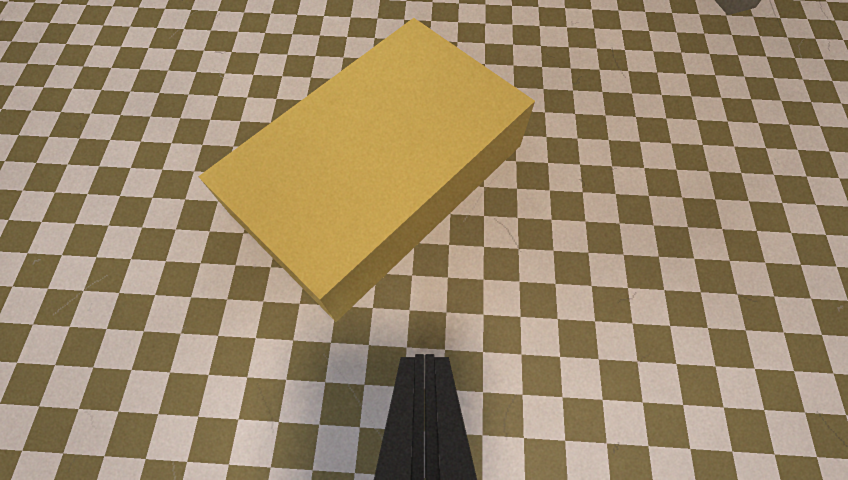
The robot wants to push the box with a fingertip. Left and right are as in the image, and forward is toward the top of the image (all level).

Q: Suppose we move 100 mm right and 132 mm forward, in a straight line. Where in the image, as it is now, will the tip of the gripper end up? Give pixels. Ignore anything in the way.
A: (701, 0)

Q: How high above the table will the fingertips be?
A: 15 mm

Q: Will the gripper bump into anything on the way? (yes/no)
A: no

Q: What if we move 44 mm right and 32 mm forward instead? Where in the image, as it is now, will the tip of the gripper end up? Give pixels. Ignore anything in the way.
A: (585, 254)
